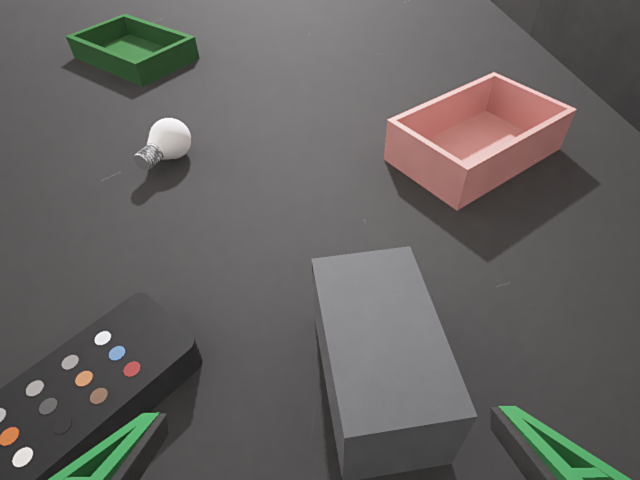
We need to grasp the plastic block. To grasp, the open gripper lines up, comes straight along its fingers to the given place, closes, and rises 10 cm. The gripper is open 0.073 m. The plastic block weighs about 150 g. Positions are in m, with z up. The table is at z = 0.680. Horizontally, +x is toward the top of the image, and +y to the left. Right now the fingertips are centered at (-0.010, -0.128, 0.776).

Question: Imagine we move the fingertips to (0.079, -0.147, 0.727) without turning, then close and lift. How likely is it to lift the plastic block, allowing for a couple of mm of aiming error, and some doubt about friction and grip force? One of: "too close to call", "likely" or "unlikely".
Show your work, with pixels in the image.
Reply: Open fingertips: (287, 264) and (453, 260)
Their height above the table: 0.047 m
Way in: clear.
The fingers overlap it by 0.002 m from their tips.
They meet a corner or a slope.
That's too steep for friction to hold.
Answer: unlikely

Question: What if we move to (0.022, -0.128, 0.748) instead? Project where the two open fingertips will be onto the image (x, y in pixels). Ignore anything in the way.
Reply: (213, 359) and (443, 354)
